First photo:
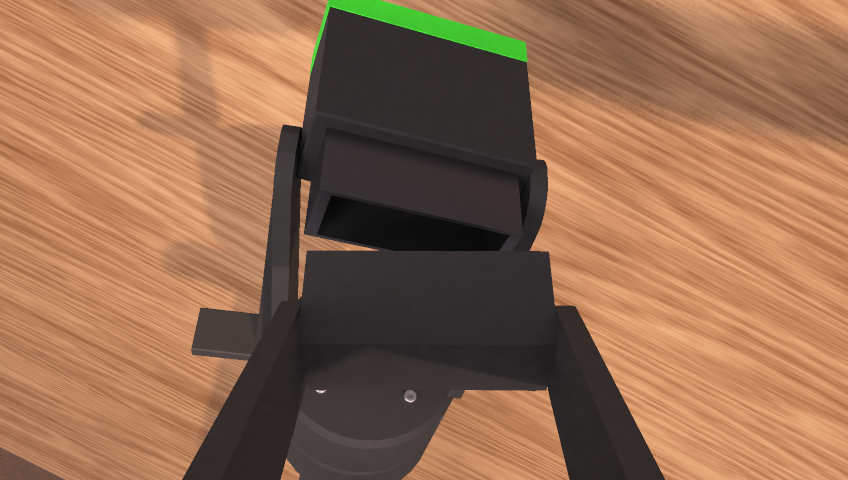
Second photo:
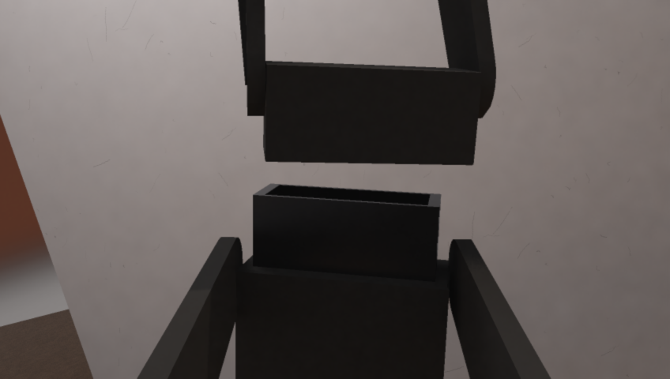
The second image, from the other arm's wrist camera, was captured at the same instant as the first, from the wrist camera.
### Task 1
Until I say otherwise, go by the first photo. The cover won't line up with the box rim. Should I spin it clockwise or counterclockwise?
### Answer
Spin it 18° clockwise.

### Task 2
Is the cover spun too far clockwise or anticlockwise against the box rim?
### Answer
anticlockwise

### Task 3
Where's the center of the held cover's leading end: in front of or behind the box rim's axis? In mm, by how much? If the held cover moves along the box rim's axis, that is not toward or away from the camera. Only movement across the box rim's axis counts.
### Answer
behind, 2 mm

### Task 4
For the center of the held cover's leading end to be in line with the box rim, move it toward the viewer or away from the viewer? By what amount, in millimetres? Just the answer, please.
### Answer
toward, 2 mm

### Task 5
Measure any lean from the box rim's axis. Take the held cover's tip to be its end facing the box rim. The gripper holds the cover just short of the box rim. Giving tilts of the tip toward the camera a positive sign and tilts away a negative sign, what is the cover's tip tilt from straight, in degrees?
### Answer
+2°
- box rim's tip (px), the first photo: [413, 234]
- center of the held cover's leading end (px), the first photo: [427, 276]
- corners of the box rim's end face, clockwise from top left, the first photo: [319, 189], [522, 235], [495, 274], [303, 234]
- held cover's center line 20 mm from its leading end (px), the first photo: [427, 351]
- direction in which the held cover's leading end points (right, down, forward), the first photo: [0.00, -0.81, 0.59]
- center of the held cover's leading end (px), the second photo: [364, 156]
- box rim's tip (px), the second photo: [349, 194]
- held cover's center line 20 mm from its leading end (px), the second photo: [368, 82]
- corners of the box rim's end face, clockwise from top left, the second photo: [252, 194], [270, 183], [441, 194], [439, 207]
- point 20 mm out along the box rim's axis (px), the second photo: [351, 123]
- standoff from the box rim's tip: 11 mm
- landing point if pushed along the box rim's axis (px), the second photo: [362, 195]
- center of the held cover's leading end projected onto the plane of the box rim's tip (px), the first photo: [427, 239]

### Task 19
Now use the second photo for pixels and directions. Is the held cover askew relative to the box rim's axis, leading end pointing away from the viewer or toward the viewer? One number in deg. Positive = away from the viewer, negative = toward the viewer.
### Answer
2

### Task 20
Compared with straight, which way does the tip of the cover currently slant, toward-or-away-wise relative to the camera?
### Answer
Away from the camera
